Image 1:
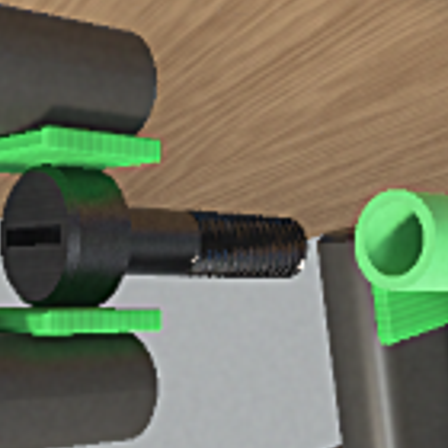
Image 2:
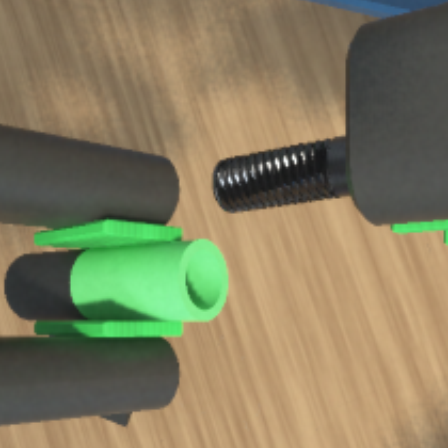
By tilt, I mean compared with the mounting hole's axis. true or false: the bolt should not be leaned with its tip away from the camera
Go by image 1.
false
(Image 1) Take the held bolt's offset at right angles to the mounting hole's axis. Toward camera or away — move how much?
13.3 mm toward the camera.
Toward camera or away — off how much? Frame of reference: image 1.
13.3 mm away from the camera.
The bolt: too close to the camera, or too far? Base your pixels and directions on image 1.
Too far
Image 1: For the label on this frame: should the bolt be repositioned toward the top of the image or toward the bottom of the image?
Top
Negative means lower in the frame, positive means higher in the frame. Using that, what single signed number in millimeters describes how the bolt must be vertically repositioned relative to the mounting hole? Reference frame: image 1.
+1.6 mm
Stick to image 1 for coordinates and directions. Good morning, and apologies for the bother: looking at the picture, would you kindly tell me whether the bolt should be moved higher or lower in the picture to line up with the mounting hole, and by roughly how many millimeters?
Higher, by 1.6 mm
